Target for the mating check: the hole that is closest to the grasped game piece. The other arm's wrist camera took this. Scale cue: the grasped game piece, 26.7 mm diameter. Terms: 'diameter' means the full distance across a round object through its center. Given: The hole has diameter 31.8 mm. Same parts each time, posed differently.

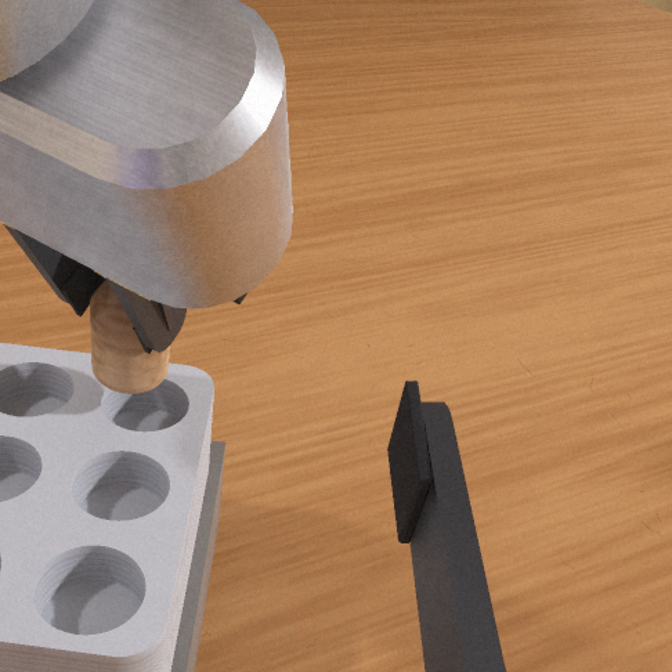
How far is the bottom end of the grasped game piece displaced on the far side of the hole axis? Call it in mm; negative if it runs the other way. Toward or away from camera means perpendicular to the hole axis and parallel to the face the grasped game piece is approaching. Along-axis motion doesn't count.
+3.7

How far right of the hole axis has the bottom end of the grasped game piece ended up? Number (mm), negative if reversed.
-5.1
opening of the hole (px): (145, 402)
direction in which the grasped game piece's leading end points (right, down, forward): [-0.11, 0.59, 0.80]

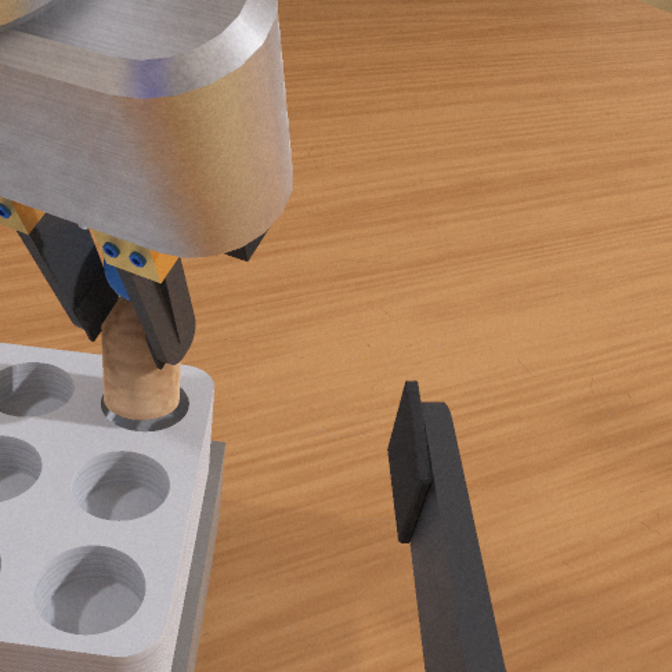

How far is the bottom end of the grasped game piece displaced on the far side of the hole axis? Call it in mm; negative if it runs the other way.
-2.0

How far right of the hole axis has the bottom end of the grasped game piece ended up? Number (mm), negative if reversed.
-1.2
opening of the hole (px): (145, 402)
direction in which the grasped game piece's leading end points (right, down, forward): [-0.06, 0.80, 0.60]
